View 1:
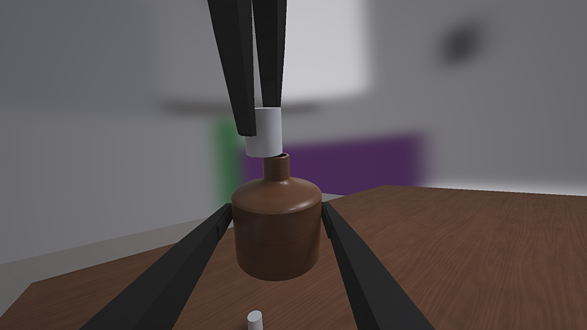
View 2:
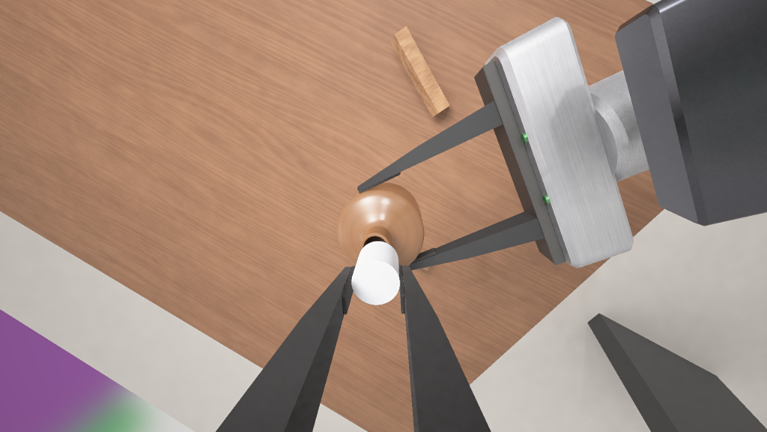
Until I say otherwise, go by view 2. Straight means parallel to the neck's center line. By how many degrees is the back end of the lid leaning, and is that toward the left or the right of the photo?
3°, toward the right.
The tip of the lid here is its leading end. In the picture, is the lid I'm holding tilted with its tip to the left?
Yes
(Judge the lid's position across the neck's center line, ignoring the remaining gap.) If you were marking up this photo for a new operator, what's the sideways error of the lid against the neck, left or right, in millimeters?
Right, 3.3 mm
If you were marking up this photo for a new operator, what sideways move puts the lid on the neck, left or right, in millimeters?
Left, 3.3 mm
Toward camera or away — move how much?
5.8 mm toward the camera.
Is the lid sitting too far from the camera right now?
Yes
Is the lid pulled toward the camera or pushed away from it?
pushed
